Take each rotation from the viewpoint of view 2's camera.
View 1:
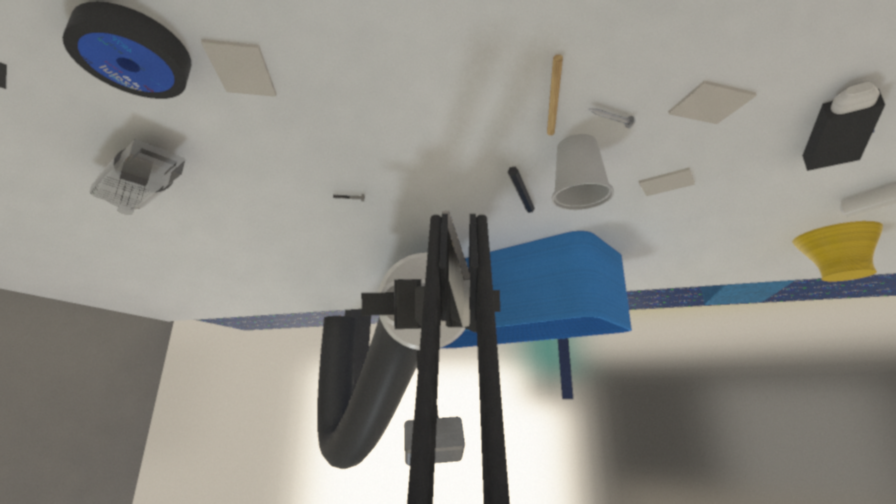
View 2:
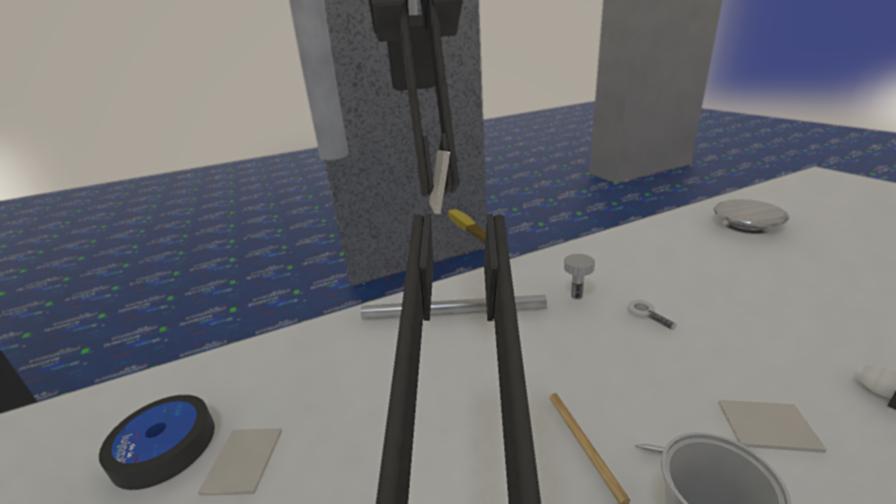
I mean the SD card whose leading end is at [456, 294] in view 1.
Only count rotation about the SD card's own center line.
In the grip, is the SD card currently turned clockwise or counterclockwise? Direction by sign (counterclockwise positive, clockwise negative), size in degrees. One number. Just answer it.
-15
